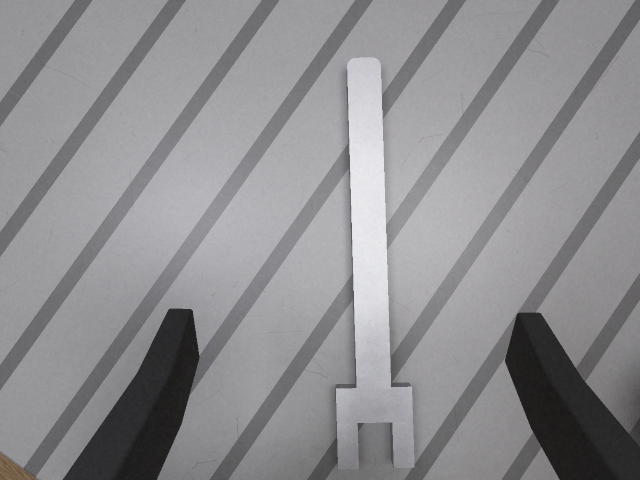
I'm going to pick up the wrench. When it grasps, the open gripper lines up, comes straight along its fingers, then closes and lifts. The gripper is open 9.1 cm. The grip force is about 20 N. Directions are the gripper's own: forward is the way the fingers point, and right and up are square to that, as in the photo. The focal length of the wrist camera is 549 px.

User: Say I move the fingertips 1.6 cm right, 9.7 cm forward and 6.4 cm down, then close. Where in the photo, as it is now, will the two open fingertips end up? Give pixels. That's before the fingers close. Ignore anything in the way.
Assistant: (280, 298) and (461, 300)

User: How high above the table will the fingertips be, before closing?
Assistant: 1.0 cm

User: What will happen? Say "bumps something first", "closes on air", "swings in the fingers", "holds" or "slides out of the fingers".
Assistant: holds

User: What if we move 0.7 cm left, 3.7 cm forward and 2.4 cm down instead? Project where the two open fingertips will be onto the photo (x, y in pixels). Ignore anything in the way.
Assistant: (204, 315) and (449, 318)

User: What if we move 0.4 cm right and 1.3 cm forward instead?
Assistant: (216, 306) and (510, 310)
